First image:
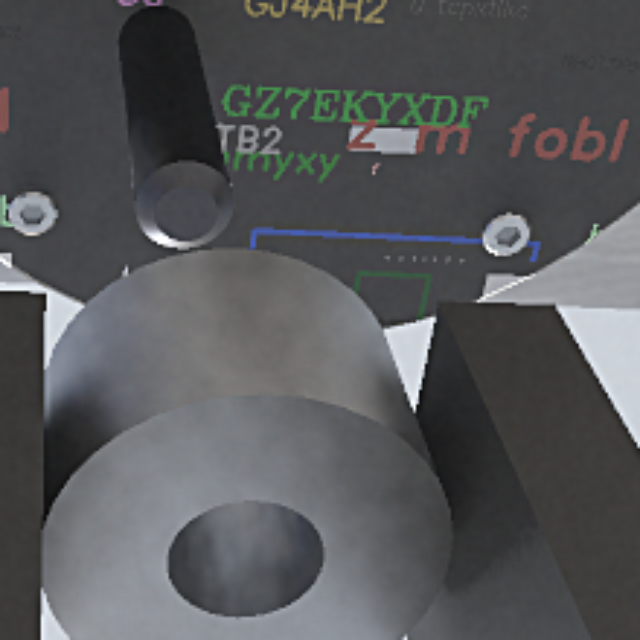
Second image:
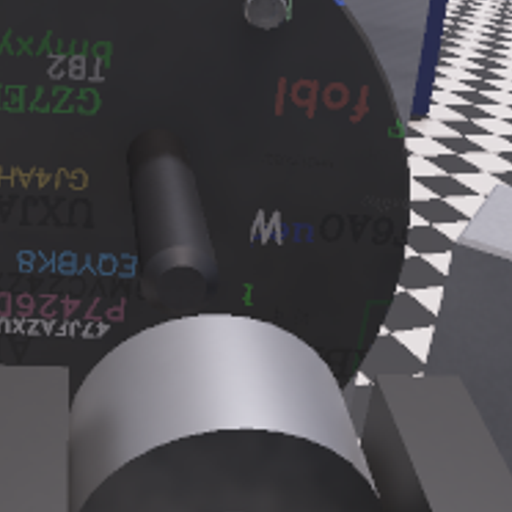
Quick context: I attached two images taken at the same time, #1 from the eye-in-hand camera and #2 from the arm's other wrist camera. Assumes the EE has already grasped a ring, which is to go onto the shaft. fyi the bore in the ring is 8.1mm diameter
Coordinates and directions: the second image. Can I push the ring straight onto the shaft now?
Yes. It's lined up and straight, so guide it straight on.
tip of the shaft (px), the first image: (186, 214)
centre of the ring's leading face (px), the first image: (217, 397)
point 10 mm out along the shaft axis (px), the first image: (198, 284)
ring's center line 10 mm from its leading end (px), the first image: (236, 509)
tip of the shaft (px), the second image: (181, 288)
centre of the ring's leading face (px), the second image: (206, 435)
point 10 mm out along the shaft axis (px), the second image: (191, 343)
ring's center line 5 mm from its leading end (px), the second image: (213, 476)
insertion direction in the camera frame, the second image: [-0.02, -0.53, 0.85]
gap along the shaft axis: 23.2 mm
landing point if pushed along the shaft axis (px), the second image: (181, 290)
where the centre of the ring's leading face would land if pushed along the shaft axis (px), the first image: (186, 211)
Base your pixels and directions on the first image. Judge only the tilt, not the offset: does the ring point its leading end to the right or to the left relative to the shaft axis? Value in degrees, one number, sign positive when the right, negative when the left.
0.0
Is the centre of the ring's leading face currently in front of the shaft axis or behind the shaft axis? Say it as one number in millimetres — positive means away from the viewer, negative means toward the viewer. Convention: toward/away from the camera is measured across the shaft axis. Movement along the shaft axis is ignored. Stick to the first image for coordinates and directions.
-0.2
